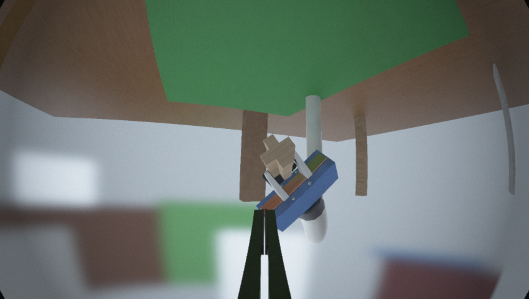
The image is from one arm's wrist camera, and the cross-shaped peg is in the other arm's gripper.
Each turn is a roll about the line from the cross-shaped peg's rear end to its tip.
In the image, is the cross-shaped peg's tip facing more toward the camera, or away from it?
toward
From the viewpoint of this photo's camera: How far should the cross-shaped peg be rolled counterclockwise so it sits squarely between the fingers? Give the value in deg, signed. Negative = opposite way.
9
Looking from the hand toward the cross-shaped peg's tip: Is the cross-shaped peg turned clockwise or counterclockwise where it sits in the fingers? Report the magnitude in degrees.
counterclockwise, 9°
